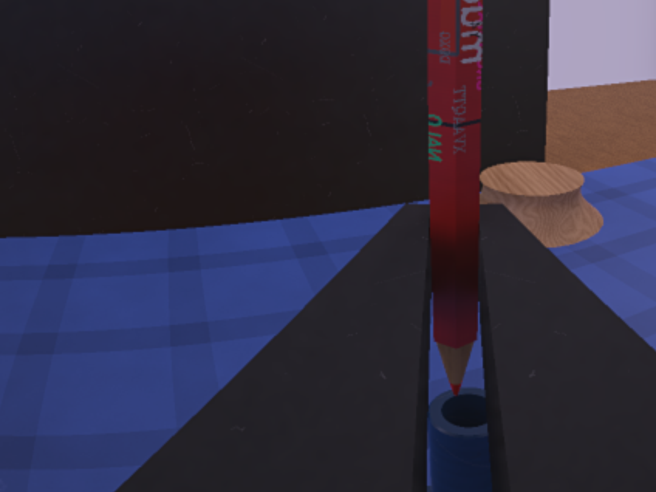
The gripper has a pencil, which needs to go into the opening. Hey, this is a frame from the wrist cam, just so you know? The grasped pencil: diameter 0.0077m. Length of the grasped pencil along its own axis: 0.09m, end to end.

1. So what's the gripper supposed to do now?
Swing the pencil's rear end 6° farther from the camera, pivoting on its lower end. Shift the pencil 2.1 mm right and 2.6 mm farther from the camera. Then guide it straight in.
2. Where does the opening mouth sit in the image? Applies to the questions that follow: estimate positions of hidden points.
(468,410)
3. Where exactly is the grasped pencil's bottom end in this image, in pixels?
(455,394)
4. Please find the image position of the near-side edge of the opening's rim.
(468,427)
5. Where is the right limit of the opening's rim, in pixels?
(495,409)
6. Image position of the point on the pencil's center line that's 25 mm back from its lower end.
(454,276)
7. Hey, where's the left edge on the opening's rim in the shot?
(441,410)
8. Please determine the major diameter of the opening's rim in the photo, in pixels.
54
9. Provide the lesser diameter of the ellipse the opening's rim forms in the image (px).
33
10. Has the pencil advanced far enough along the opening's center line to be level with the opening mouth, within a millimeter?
No
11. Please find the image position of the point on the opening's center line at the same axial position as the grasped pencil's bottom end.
(468,384)
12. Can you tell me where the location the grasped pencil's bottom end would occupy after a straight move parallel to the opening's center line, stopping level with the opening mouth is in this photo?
(456,419)
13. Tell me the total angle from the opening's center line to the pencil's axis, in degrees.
6
